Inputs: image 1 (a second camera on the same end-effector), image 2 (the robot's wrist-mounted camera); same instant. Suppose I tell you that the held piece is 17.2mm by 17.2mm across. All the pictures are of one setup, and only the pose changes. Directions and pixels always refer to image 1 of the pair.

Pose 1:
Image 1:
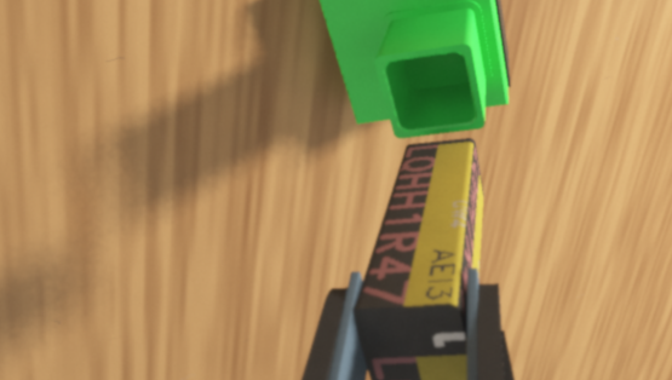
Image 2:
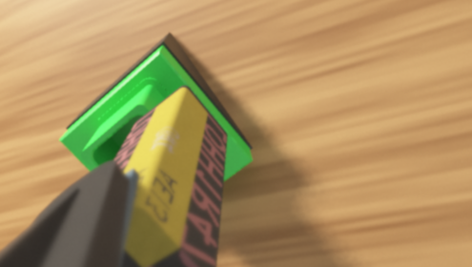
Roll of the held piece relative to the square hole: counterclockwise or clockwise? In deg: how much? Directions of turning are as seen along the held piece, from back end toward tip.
1.1° clockwise
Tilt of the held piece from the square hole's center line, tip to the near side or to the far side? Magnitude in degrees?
5.3° to the far side
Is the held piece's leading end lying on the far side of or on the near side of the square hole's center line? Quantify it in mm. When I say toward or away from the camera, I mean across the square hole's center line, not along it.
16.1 mm to the far side
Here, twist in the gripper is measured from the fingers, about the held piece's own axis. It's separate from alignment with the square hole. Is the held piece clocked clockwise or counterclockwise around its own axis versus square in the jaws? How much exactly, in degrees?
4.0° counterclockwise
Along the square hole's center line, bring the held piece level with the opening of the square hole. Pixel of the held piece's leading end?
(447, 150)
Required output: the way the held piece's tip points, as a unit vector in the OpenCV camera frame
[0.10, -0.41, 0.91]

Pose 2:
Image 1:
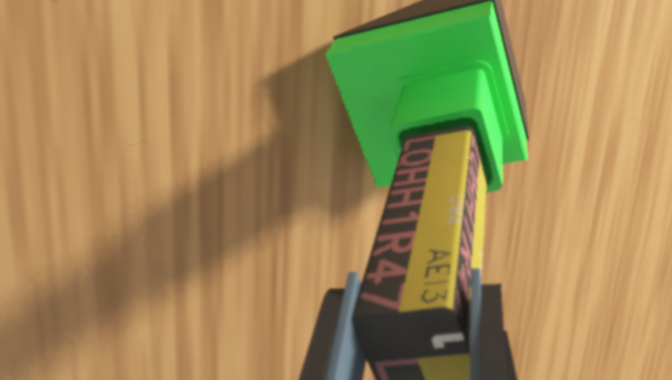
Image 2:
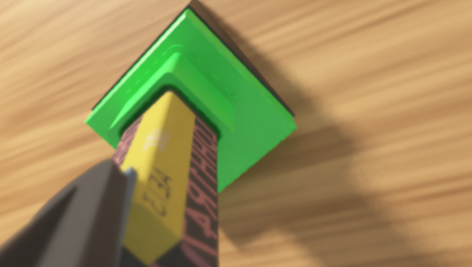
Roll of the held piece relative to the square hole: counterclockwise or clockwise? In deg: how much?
1.7° clockwise
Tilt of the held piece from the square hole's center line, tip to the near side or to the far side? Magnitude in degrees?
1.4° to the near side
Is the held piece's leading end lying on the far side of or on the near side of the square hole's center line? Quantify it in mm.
0.3 mm to the far side
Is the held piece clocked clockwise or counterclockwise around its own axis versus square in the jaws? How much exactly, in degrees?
8.7° counterclockwise
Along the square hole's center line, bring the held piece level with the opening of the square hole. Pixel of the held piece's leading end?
(445, 160)
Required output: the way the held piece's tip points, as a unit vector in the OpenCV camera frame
[0.10, -0.47, 0.88]
